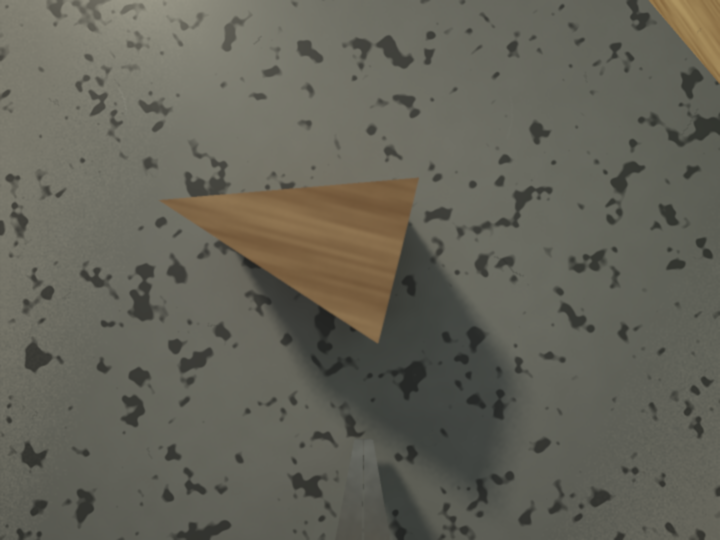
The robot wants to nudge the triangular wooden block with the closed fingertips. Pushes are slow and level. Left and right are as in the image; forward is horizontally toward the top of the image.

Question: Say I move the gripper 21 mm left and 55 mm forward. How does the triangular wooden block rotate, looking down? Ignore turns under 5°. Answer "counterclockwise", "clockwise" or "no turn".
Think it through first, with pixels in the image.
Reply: The push goes from (363, 444) to (288, 248).
In the image, it goes mostly up.
The center of mass is at (326, 248). Projected to the push's height, it's at (330, 253).
The push's line passes left of the center of mass.
Pushing up, left of the center of mass, turns it clockwise.
Answer: clockwise

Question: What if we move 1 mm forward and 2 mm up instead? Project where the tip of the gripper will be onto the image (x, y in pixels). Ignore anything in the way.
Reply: (363, 443)

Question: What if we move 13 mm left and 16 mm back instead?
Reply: (315, 503)
